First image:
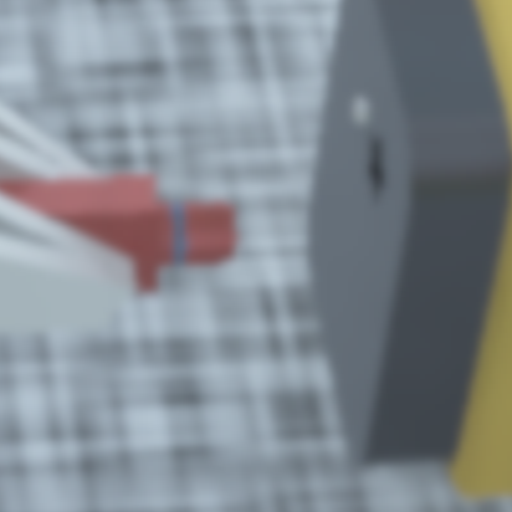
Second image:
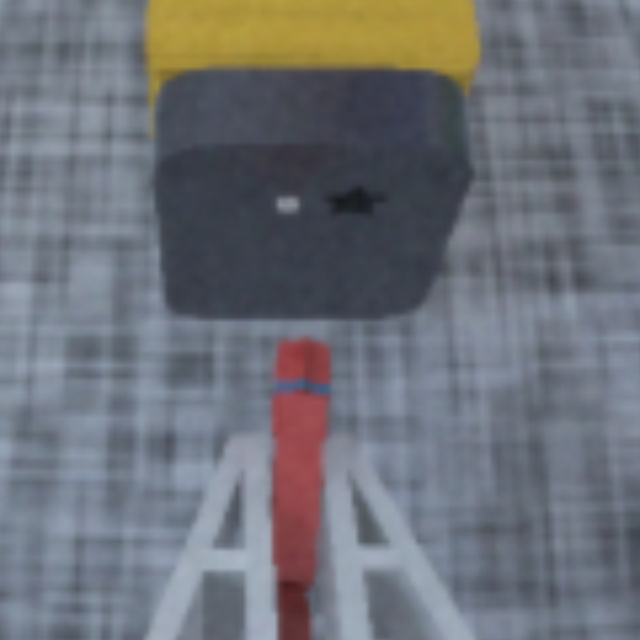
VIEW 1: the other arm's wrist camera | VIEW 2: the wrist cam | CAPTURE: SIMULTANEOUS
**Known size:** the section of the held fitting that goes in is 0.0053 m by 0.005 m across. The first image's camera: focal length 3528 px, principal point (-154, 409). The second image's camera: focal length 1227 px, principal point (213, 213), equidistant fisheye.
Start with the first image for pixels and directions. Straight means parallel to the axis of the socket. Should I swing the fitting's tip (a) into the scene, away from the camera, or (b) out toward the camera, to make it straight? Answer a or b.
a

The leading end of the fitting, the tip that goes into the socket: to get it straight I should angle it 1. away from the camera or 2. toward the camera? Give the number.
1

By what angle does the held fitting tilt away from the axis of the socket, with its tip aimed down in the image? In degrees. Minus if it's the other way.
0.4

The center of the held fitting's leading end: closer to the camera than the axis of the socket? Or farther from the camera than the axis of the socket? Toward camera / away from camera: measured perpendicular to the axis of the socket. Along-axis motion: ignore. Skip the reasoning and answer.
Farther

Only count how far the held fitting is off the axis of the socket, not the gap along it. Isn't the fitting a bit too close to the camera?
No

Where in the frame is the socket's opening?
(376, 165)

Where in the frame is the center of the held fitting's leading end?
(235, 230)

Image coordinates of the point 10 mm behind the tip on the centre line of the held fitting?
(113, 236)

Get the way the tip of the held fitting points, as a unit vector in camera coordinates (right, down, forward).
[1.00, -0.04, -0.06]

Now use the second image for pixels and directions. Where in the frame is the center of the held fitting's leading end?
(304, 343)

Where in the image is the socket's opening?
(355, 202)

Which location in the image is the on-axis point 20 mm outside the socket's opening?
(366, 410)

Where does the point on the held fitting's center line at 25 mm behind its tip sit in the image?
(287, 603)

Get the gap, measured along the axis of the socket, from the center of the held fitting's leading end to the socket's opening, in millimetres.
9.5 mm

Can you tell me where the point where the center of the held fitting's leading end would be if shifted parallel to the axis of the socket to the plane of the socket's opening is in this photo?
(301, 254)

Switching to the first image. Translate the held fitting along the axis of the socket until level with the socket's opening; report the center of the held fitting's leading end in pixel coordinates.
(351, 224)

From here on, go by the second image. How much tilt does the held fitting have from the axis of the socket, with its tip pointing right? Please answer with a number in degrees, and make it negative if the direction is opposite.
5.1

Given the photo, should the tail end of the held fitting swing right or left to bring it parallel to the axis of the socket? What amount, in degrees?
Right, 5.1°
